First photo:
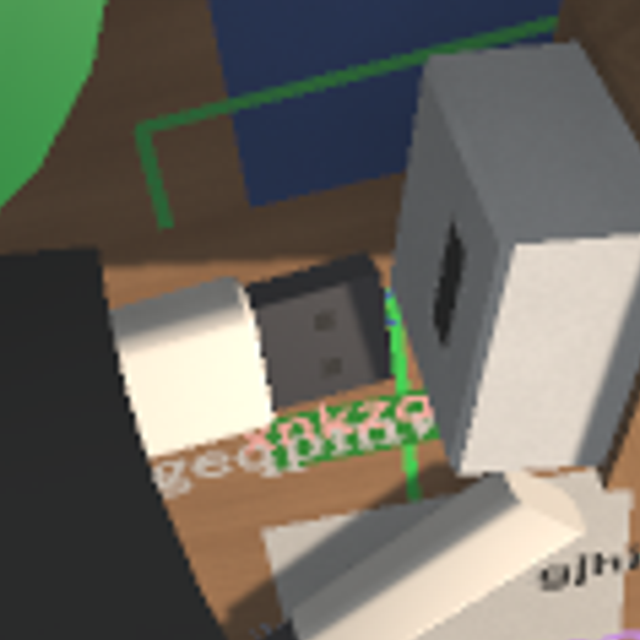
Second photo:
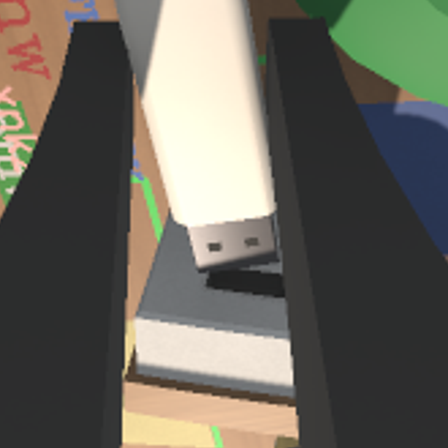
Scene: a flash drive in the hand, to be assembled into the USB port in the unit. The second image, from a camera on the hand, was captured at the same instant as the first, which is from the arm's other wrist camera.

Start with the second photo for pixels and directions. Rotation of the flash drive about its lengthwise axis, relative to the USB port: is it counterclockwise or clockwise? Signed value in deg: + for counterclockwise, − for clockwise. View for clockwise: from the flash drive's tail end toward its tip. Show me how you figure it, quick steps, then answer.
Across its tip, its midline runs from [197, 263] to [278, 252]
Matched to the USB port, that would run from [198, 256] to [278, 258]
So it's rolled about 12° counterclockwise
Final answer: +12
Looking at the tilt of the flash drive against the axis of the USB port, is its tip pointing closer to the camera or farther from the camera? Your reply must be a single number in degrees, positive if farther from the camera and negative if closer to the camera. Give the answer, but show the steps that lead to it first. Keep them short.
Tip at [237, 257]
30 mm back along its center line: [205, 107]
If it were straight, that would be at [244, 90]
The difference has a component of 14.7 px closer to the camera
At about 4.6 px/mm, that's 14.7 / 4.6 = 3.2 mm
Its tail end leans asin(3.2 / 30) = 6° that way, so its tip points farther from the camera
Final answer: +6
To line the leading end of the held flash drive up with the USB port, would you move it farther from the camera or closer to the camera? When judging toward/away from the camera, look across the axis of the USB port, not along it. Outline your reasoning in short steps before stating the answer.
The second photo: tip at [237, 257], USB port at [248, 281]
The first photo: tip at [381, 315], USB port at [448, 287]
Let g be the gap along the axis, d the offset away from the second photo's camera, and s the offset to the right in the second photo
s ≈ -1.7 mm
In the second photo it looks 3.4 mm out along the axis: 0.69 g + 0.72 d + 0.01 s = 3.4
In the first photo it looks 6.0 mm out along the axis: 0.96 g + 0.22 d - 0.16 s = 6.0
Solving: g = 6.3 mm, d = -1.2 mm
Final answer: Farther
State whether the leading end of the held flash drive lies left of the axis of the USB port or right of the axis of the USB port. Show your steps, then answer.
Tip at [237, 257], USB port at [248, 281]
Gap along the axis ≈ 6.2 mm
Pushed straight in, it lands at [236, 286]
Its miss has a component of 11.4 px left
Scale that way ≈ 6.58 px/mm
Offset = 11.4 / 6.58 = 1.7 mm
Final answer: Left
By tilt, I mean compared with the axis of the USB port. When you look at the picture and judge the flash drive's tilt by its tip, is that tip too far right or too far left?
The tip is too far right.
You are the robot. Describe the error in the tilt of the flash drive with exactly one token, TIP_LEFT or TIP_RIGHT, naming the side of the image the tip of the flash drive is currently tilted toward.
TIP_RIGHT
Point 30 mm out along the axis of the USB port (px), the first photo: [122, 314]
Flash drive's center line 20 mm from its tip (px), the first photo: [171, 373]
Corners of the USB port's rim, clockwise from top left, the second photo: [210, 264], [291, 275], [287, 299], [204, 287]
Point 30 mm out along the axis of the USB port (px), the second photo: [256, 124]
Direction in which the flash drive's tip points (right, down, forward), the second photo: [0.19, 0.76, 0.62]
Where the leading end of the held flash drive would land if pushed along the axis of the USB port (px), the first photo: [449, 309]
